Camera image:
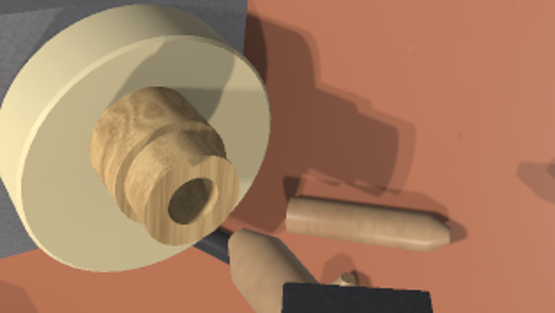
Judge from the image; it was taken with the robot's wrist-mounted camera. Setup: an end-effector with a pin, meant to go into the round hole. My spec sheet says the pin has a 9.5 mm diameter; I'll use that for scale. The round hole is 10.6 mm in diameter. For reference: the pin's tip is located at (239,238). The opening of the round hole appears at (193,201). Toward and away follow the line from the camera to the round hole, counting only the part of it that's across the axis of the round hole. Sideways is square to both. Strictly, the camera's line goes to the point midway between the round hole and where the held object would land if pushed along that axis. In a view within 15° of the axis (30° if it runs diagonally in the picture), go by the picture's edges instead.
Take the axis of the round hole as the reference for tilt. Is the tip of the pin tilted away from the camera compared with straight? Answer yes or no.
no
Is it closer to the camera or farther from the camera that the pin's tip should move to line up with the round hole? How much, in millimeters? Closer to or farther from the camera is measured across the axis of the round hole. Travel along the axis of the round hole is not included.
farther, 15.2 mm
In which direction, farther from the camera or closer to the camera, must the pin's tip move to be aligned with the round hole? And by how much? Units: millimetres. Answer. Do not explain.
farther, 15.2 mm
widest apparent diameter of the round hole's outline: 56 px
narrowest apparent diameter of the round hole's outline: 39 px
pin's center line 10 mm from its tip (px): (274,281)
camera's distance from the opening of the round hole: 15.9 cm
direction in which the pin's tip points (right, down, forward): [-0.56, -0.44, 0.70]
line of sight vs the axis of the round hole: 45 degrees
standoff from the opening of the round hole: 27.6 mm
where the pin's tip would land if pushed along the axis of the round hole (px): (165,147)
